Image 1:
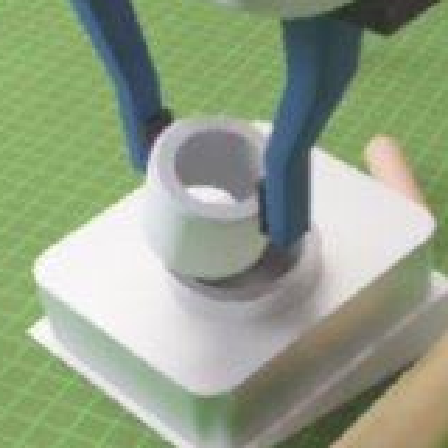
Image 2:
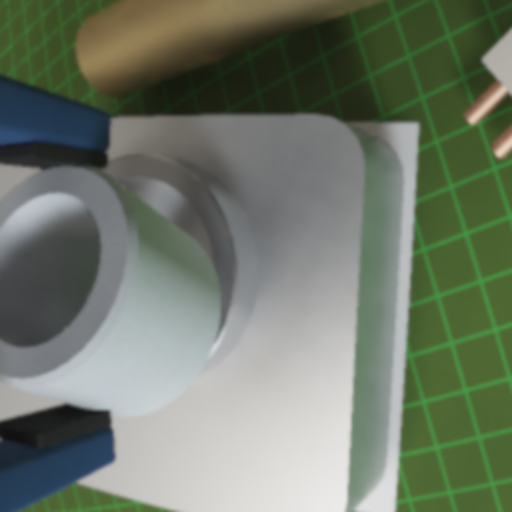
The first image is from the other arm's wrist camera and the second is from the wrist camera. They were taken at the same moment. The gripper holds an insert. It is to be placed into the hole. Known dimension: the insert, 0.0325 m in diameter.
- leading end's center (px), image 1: [204, 223]
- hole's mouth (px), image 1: [241, 244]
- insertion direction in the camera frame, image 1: [0.02, 0.61, 0.79]
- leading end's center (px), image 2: [132, 317]
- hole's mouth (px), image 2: [133, 271]
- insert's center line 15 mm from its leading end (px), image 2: [77, 289]
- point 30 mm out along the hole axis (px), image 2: [10, 279]
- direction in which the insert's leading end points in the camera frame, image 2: [0.28, 0.36, 0.89]
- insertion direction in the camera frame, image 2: [0.32, 0.00, 0.95]
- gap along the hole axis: 7.2 mm
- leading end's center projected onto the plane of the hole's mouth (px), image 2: [157, 313]
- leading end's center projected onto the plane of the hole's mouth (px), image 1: [207, 244]

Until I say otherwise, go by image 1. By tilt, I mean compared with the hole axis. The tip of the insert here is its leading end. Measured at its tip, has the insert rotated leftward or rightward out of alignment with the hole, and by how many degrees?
Leftward, 13°

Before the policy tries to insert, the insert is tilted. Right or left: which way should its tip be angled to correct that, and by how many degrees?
Right, 13 degrees

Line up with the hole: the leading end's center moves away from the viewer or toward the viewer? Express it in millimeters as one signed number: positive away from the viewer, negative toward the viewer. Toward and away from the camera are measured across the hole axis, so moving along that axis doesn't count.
-1.8

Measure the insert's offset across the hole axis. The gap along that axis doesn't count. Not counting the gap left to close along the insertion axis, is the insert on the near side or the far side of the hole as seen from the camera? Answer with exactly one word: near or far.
far

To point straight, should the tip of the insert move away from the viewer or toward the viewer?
toward

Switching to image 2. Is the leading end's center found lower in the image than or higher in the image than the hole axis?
lower

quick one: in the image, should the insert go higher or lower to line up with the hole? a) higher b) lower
a

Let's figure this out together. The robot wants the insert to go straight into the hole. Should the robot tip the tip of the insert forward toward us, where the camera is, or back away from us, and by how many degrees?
Forward toward us, 4 degrees.

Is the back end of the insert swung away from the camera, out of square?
No
